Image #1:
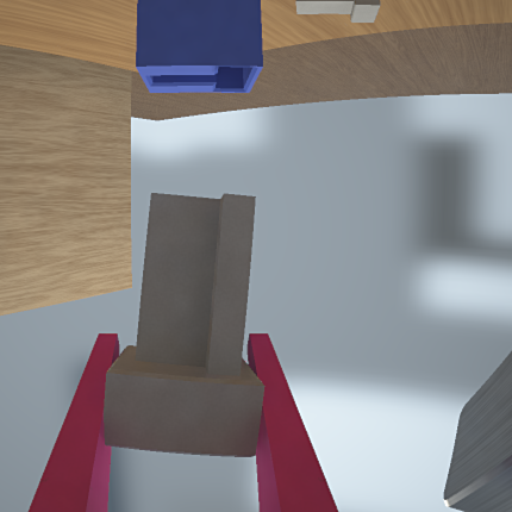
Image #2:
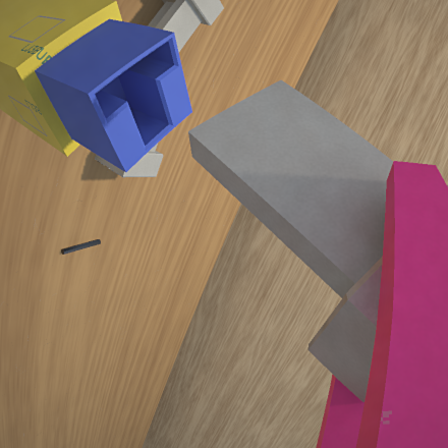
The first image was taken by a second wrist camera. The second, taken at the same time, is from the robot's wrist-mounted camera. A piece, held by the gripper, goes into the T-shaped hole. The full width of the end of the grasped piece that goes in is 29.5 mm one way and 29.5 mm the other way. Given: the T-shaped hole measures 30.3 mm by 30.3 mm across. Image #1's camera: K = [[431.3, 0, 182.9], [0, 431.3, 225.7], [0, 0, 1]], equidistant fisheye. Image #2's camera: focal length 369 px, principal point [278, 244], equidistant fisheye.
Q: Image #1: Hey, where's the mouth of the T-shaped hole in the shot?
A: [199, 80]
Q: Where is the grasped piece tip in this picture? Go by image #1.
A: [200, 200]
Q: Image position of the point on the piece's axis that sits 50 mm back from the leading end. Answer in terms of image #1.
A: [185, 363]
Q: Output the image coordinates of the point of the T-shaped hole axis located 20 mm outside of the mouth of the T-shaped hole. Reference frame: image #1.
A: [199, 143]
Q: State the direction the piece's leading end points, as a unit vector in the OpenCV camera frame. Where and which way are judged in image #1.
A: [0.09, -0.99, 0.12]
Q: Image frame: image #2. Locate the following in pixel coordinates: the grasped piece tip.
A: [238, 143]
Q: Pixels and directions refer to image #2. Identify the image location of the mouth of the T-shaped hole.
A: [147, 103]
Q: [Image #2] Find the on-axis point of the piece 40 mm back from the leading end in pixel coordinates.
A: [349, 240]
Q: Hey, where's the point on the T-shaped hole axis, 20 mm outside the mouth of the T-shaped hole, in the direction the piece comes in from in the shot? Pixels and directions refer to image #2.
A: [191, 122]
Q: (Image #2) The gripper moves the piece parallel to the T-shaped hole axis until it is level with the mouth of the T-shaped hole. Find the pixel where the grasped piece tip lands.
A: [147, 103]
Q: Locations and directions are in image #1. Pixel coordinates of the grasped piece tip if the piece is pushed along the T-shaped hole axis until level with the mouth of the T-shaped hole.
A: [199, 80]
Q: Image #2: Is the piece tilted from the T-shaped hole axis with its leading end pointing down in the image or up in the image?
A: up
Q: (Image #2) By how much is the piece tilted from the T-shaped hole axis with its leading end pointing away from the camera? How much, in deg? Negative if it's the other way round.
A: 3.3
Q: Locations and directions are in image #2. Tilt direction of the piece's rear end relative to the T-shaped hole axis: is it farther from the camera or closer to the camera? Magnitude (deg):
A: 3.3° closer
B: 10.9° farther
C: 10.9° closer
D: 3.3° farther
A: A
